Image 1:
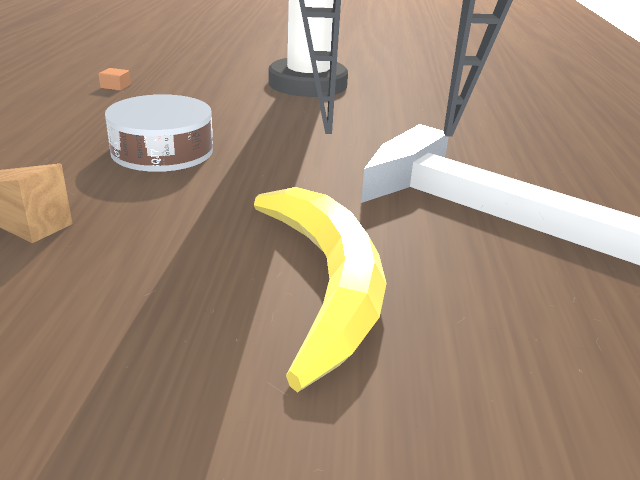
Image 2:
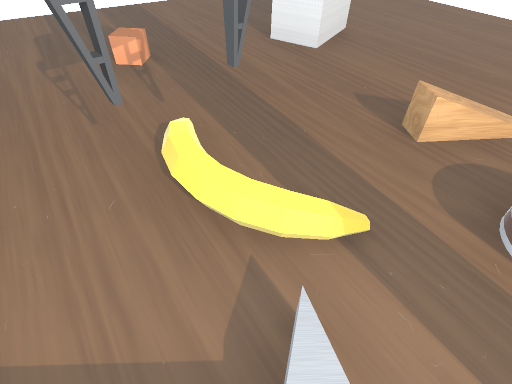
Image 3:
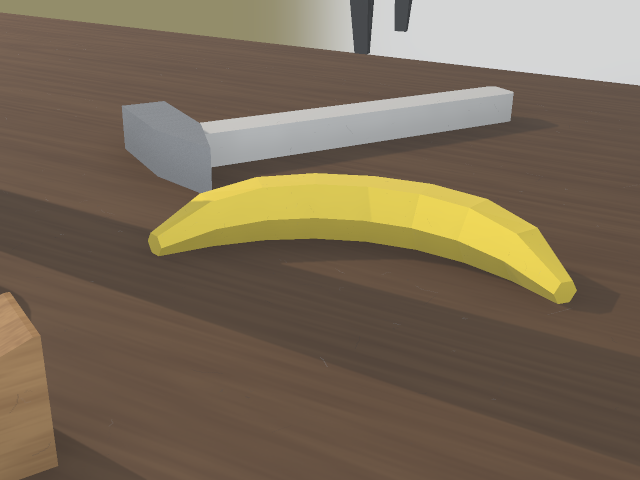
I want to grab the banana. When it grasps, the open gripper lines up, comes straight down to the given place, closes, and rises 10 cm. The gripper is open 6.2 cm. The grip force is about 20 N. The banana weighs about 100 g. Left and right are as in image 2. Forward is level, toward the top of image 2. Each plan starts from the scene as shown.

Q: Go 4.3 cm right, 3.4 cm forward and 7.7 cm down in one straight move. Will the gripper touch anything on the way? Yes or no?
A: Yes

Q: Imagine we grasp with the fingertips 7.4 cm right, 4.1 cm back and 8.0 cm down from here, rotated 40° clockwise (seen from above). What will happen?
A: The fingers miss it, and close on air.

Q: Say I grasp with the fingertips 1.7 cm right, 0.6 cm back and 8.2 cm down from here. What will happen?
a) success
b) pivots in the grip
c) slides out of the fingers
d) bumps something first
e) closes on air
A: a

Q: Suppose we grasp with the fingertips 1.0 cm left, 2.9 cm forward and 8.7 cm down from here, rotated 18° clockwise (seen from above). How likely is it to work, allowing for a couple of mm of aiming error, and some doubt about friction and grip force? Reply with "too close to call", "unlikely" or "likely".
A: likely
